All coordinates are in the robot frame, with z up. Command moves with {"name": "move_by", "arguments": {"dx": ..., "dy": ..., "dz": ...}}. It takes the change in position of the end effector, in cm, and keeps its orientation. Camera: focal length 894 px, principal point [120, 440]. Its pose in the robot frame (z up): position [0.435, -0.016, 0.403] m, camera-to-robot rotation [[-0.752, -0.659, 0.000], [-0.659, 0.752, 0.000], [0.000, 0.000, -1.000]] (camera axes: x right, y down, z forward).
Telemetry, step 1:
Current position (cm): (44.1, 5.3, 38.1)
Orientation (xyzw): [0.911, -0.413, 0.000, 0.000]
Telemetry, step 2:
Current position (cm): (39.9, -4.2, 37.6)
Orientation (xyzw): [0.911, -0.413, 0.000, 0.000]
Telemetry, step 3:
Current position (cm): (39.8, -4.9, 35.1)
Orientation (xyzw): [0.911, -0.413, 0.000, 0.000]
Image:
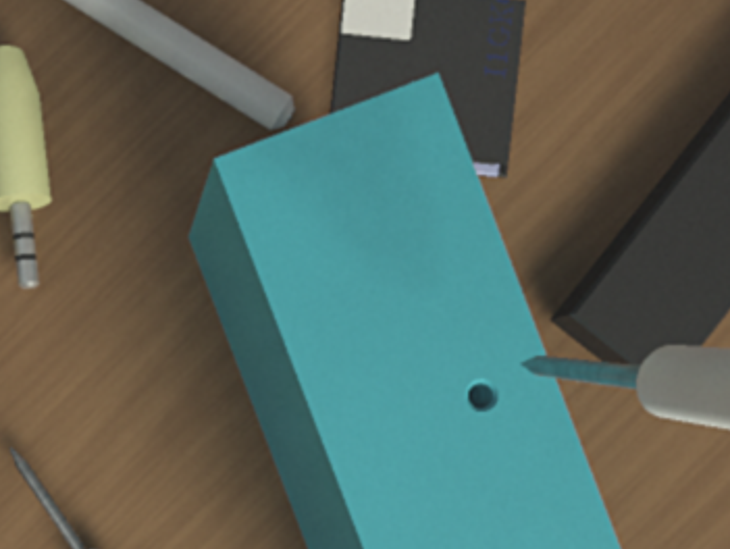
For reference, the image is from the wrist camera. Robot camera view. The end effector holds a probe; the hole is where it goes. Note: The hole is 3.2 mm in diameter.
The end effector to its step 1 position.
{"name": "move_by", "arguments": {"dx": 4.3, "dy": 10.2, "dz": 3.0}}

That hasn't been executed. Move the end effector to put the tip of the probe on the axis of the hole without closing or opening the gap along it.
{"name": "move_by", "arguments": {"dx": -0.2, "dy": 0.2, "dz": 0.0}}
